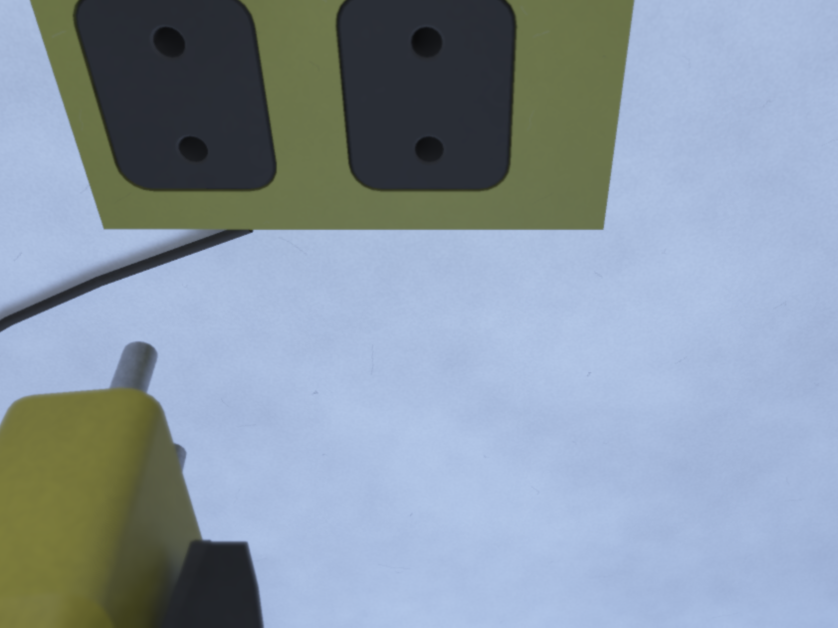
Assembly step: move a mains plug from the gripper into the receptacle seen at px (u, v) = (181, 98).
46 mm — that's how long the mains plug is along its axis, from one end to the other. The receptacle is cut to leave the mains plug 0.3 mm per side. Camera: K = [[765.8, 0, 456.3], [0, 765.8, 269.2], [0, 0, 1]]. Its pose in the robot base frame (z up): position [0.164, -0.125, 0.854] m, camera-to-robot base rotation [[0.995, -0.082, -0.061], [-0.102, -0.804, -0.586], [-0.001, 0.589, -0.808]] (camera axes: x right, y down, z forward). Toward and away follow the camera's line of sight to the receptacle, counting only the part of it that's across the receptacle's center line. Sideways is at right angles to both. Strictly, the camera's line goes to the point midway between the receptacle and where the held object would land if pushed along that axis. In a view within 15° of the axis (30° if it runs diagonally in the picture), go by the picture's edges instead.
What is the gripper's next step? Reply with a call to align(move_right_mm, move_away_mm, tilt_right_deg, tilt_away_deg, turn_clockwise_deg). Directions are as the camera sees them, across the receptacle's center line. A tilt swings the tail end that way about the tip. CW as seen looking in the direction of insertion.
align(-18.0, -19.2, -5, 5, 0)
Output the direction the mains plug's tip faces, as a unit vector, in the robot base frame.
[-0.13, -0.02, -0.99]
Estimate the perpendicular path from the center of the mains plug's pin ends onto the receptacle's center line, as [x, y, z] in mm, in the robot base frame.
[-1.5, 26.3, 0.0]
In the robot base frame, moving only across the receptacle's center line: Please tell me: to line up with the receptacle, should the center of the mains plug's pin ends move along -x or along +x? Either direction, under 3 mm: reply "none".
none
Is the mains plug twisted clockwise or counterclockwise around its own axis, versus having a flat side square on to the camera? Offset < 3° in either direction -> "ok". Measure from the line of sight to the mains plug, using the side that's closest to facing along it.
counterclockwise
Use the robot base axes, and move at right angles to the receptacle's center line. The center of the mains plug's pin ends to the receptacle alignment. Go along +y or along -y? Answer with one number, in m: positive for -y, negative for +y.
-0.0263
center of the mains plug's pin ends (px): [157, 403]
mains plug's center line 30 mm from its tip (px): [101, 599]
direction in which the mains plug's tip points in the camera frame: [-0.12, -0.56, 0.82]
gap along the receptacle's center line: 0.0446 m
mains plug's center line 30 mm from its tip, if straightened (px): [69, 606]
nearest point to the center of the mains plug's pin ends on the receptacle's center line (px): [72, 250]
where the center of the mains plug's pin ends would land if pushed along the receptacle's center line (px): [232, 229]
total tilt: 7°
